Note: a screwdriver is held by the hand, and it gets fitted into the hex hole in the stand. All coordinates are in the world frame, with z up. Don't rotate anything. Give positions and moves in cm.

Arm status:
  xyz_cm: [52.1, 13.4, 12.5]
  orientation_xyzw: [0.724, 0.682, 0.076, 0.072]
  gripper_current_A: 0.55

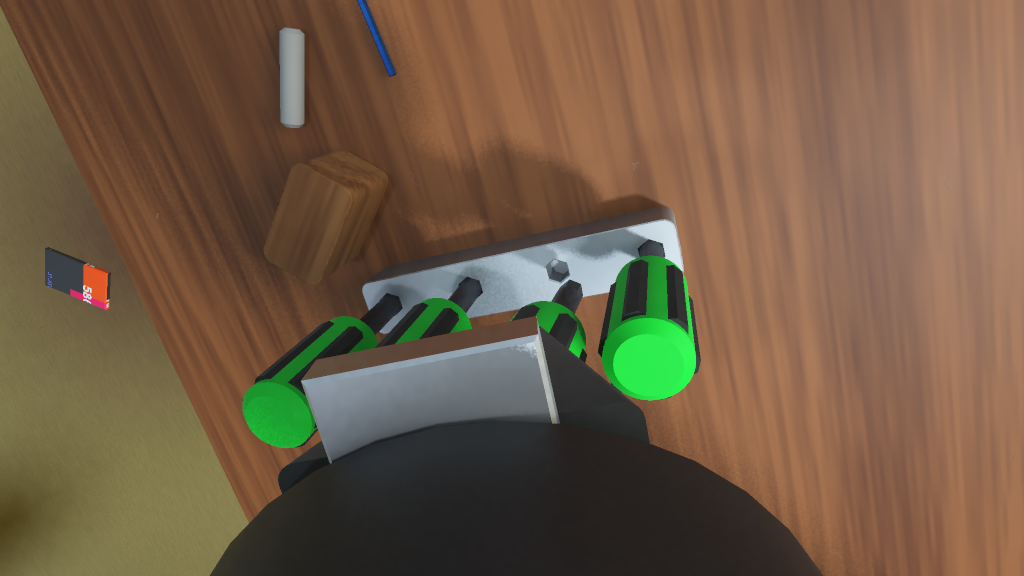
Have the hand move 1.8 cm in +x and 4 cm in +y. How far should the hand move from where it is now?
[1.8, 4.0, 0.0]
